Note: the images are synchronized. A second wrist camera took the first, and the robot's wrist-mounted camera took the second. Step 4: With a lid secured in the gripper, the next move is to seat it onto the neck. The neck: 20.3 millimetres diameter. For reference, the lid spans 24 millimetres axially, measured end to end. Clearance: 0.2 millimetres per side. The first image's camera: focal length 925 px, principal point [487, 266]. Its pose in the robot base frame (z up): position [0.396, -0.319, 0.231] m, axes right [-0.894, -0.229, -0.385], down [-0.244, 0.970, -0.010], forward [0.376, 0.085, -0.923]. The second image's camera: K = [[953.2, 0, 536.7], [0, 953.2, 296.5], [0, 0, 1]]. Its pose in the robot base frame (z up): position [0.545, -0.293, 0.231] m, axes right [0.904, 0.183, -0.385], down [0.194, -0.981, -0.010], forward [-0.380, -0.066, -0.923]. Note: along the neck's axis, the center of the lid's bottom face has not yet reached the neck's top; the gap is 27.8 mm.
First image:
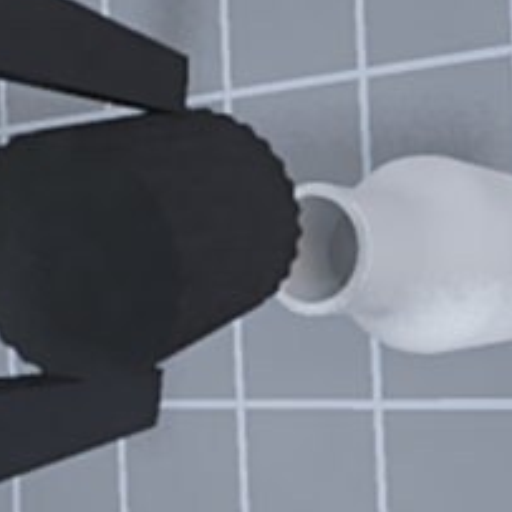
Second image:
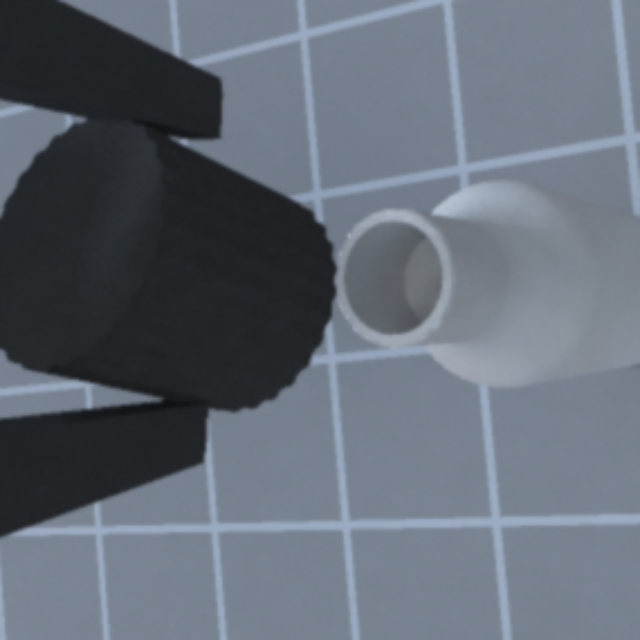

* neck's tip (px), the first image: [311, 249]
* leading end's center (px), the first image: [204, 214]
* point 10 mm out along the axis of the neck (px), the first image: [272, 247]
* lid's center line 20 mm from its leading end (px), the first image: [96, 252]
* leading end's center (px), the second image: [250, 302]
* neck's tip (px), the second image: [392, 277]
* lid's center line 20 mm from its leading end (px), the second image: [107, 251]
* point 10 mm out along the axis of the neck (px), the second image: [353, 275]
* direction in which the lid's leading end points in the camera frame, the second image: [0.48, 0.26, 0.84]
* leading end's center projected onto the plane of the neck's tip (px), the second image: [376, 303]
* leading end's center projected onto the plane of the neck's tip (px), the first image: [327, 225]

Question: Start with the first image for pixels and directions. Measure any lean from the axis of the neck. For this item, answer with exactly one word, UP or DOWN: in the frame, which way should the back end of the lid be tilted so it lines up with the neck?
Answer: UP

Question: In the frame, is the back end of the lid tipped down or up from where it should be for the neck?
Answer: down

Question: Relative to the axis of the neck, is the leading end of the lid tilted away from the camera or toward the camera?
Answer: away

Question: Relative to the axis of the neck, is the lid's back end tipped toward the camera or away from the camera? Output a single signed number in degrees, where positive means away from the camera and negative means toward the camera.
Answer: -7

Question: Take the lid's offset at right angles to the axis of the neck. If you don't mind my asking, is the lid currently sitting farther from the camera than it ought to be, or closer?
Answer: closer

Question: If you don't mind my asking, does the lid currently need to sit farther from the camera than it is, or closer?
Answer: farther

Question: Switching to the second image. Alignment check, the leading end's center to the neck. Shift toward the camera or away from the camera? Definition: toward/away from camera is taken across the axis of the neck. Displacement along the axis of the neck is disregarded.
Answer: toward
